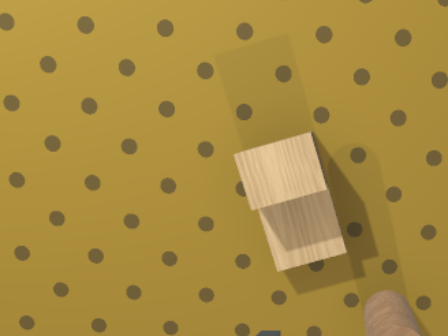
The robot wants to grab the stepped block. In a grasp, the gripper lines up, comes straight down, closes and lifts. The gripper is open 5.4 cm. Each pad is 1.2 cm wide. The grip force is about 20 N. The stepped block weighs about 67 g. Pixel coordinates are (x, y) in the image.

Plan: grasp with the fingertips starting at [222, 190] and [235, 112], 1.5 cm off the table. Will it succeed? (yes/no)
no
